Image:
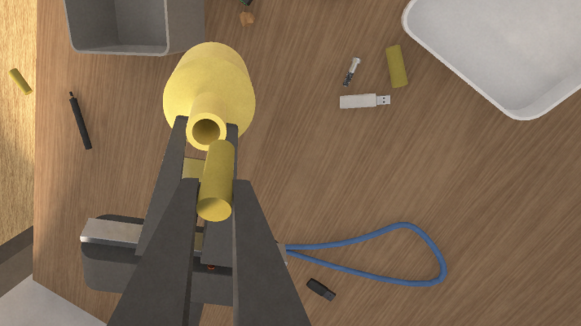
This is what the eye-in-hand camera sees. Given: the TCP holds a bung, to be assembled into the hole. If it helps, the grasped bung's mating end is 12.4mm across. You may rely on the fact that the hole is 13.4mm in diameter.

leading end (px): [221, 150]
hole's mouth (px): [206, 132]
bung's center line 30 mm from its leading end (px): [215, 198]
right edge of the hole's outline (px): [220, 133]
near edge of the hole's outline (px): [206, 118]
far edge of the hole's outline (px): [205, 145]
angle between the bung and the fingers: 4°
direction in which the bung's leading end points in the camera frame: [0.07, -0.66, 0.75]
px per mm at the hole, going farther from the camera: 2.0
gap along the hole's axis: 13 mm
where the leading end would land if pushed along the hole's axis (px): [221, 139]
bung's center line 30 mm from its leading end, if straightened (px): [221, 183]

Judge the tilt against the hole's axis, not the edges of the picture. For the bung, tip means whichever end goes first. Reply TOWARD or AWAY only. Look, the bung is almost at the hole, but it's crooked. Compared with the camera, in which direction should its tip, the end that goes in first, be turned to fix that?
AWAY

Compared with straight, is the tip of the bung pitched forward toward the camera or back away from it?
The tip is pitched forward toward the camera.

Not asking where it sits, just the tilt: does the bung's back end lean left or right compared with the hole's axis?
left

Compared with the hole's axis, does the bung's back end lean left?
yes

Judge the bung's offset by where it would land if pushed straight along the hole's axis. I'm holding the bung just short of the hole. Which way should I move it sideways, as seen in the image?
Left.

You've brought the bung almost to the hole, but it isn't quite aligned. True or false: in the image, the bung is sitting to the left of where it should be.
False

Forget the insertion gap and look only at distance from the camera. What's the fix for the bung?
Move it toward the camera.

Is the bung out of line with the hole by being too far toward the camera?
No
